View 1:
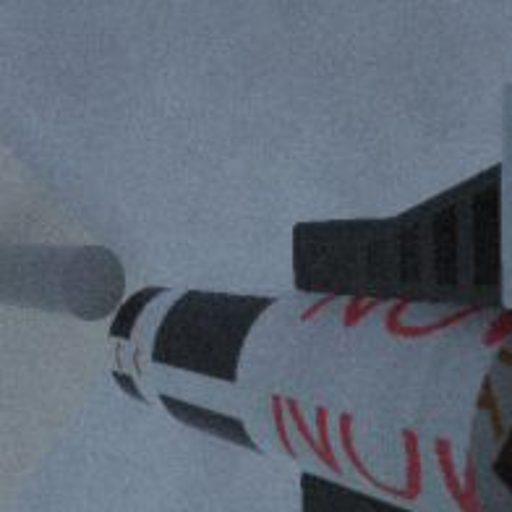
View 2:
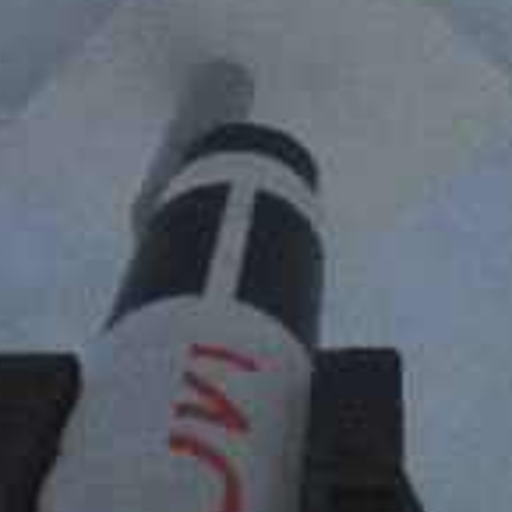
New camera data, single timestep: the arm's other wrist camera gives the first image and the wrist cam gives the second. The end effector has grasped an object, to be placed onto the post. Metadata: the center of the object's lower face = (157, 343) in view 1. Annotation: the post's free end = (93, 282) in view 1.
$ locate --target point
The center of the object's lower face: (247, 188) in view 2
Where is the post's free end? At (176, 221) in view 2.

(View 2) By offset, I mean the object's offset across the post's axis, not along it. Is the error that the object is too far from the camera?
No
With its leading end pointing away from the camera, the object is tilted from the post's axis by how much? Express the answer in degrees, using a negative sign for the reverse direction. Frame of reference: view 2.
-4
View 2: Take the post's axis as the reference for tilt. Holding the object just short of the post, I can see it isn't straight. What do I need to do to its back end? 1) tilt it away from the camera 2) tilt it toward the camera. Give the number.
2
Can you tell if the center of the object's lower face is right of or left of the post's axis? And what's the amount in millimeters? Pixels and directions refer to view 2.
Right, 7.7 mm
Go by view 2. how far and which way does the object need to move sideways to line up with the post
7.7 mm left
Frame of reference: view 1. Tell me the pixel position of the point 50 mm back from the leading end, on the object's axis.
(424, 403)
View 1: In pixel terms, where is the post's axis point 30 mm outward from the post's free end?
(217, 295)
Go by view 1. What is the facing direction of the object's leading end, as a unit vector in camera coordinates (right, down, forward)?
[-0.46, -0.05, 0.89]
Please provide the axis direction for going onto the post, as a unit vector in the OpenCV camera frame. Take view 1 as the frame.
[-0.52, -0.06, 0.85]
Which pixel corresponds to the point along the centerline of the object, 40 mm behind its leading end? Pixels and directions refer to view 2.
(188, 448)
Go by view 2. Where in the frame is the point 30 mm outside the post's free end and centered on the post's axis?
(122, 378)
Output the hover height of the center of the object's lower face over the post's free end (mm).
5.8 mm
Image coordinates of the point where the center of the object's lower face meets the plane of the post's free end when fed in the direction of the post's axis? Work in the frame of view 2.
(252, 166)
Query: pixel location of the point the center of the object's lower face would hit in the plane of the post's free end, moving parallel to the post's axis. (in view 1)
(137, 339)
